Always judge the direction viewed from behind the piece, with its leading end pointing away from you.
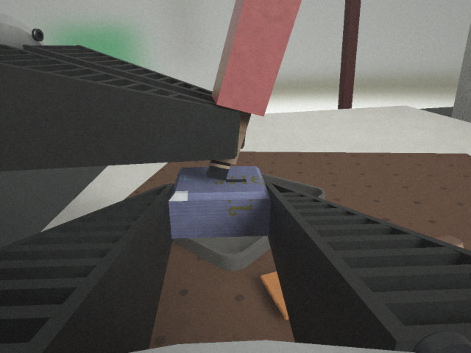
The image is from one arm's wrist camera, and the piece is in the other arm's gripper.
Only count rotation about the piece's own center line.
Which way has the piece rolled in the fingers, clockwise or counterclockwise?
Counterclockwise

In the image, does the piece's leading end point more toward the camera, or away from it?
Away

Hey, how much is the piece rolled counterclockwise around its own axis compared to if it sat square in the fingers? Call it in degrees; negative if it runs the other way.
24
